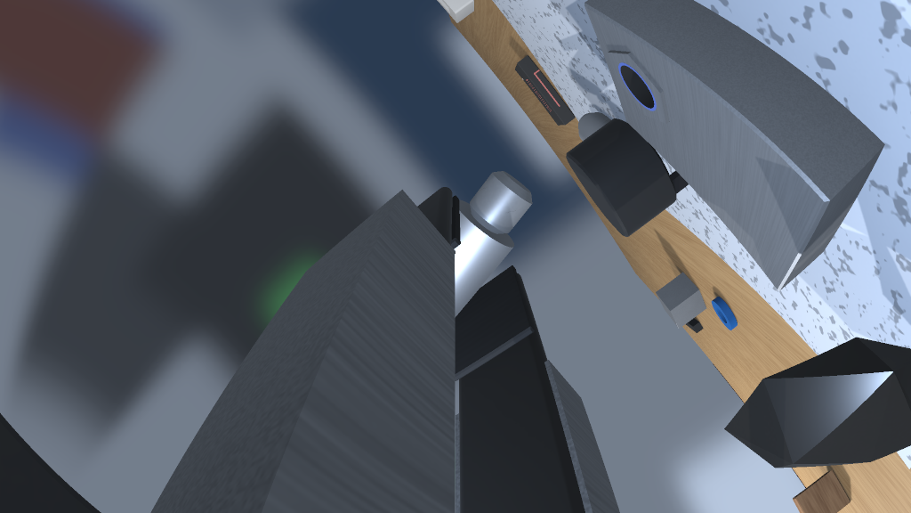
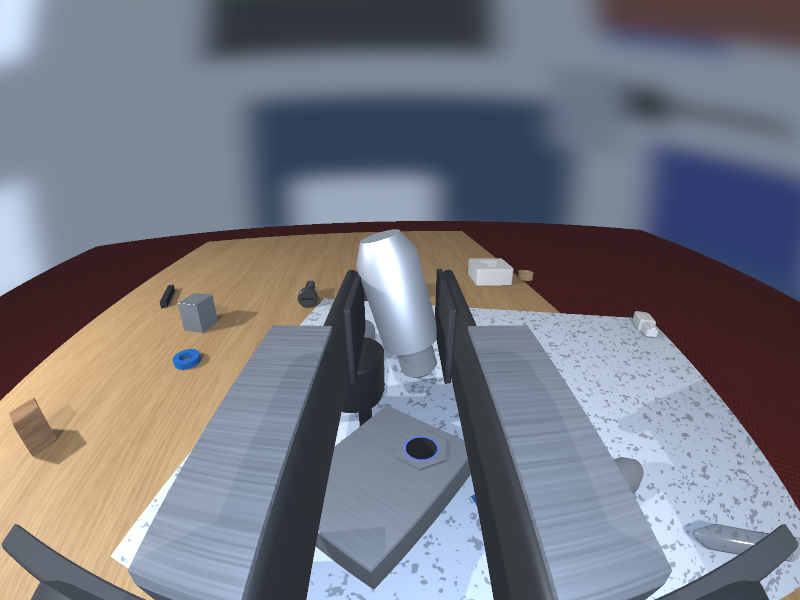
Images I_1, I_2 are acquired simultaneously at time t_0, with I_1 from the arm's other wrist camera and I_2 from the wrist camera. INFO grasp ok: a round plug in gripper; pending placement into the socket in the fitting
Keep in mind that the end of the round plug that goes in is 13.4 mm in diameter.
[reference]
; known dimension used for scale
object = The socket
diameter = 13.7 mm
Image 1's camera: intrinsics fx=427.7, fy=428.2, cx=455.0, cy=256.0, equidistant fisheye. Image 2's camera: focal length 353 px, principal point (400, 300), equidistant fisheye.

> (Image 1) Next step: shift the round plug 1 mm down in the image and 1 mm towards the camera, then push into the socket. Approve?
No. That move goes the wrong way. Tilt the round plug's tail end 15.1° up in the image and 3.9° towards the camera, pivoting on its leading end. Shift the round plug 1 mm up in the image and 1 mm towards the camera. Then guide it straight in.
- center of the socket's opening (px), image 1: (637, 86)
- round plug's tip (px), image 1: (517, 181)
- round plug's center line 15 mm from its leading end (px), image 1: (482, 225)
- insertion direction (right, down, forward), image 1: [0.78, -0.58, -0.24]
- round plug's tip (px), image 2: (420, 370)
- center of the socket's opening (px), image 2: (421, 448)
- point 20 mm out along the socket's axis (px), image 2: (423, 414)
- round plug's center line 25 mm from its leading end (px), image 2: (402, 311)
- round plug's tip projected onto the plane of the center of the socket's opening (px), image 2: (417, 447)
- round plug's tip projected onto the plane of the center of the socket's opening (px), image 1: (639, 92)
